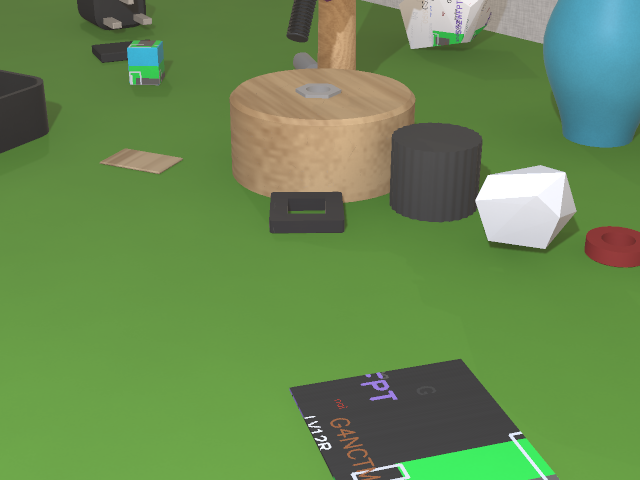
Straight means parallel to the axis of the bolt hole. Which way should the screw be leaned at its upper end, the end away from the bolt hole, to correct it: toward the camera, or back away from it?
Toward the camera
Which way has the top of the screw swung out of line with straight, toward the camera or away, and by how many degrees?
Away from the camera, 33°
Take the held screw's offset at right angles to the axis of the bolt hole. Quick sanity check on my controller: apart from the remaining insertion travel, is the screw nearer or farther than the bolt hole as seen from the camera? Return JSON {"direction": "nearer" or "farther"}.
{"direction": "farther"}
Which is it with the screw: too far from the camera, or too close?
Too far from the camera, 5.2 mm.
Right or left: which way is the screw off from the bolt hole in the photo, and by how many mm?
Left, 9.2 mm
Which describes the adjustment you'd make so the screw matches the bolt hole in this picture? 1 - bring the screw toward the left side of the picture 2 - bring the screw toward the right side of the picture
2
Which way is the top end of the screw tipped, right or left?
It's tipped right.
